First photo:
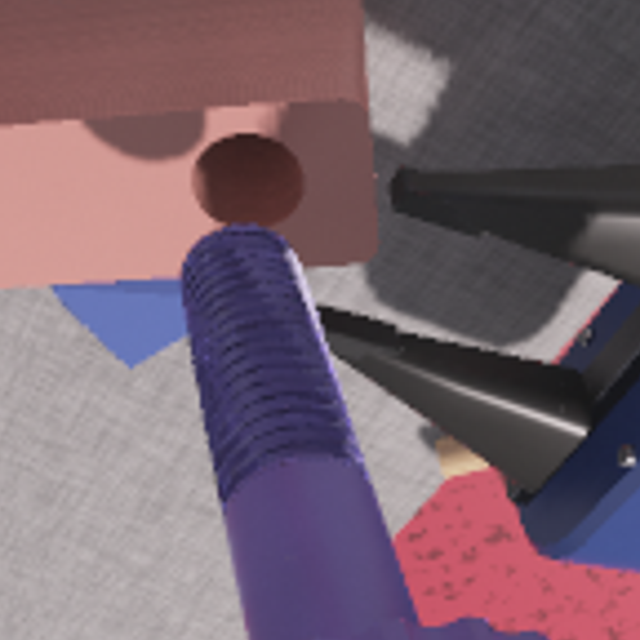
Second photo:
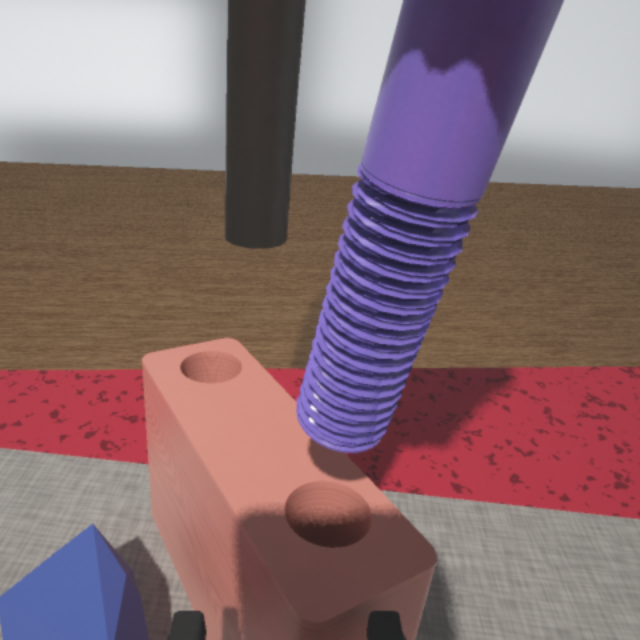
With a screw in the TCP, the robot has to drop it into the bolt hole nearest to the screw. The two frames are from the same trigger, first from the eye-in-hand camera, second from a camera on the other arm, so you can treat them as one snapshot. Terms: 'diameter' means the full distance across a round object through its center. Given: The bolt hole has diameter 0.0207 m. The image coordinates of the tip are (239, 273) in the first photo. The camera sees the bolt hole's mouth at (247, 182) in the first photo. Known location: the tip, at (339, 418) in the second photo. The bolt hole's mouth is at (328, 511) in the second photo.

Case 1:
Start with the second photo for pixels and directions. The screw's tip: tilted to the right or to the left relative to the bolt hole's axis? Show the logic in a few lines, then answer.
Tip at (339, 418)
50 mm back along its center line: (412, 202)
If it were straight, that would be at (371, 182)
The difference has a component of 41.9 px to the right
At about 6.11 px/mm, that's 41.9 / 6.11 = 6.9 mm
Its tail end leans asin(6.9 / 50) = 8° that way, so its tip points to the left
Final answer: left
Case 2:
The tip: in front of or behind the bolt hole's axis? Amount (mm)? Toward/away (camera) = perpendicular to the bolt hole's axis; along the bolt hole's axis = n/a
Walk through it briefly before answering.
The second photo: tip at (339, 418), bolt hole at (328, 511)
The first photo: tip at (239, 273), bolt hole at (247, 182)
Let g be the gap along the axis, d the offset away from the second photo's camera, and s the offset to the right in the second photo
s ≈ -0.2 mm
In the second photo it looks 19.0 mm out along the axis: 0.71 g + 0.71 d = 19.0
In the first photo it looks 14.6 mm out along the axis: 0.53 g - 0.38 d - 0.76 s = 14.6
Solving: g = 27.1 mm, d = -0.3 mm
Final answer: 0.3 mm in front
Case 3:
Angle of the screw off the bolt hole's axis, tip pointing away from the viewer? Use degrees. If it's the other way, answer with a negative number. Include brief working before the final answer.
If it were straight, the screw would be seen about 54° from end-on
It's seen about 46° from end-on
Its tail end leans 54 - 46 = 8° toward the viewer, so its tip points away from the viewer
Final answer: 8
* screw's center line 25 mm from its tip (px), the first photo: (263, 368)
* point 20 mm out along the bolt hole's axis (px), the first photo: (241, 246)
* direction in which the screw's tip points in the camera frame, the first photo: [-0.24, -0.51, 0.82]
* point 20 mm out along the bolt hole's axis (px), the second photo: (337, 444)
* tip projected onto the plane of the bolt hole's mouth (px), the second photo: (327, 512)
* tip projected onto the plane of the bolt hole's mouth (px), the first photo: (248, 184)
